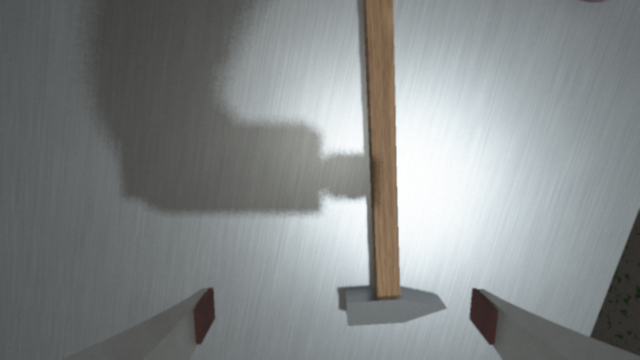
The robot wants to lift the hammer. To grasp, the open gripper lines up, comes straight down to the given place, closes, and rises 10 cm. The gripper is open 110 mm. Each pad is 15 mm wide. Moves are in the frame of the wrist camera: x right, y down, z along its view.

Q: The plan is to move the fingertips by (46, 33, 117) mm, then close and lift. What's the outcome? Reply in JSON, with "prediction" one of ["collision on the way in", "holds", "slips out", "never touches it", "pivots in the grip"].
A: {"prediction": "never touches it"}

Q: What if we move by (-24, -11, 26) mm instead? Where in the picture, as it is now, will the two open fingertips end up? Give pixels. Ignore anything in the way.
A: (185, 262) and (400, 263)

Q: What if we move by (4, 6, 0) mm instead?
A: (224, 316) and (480, 317)
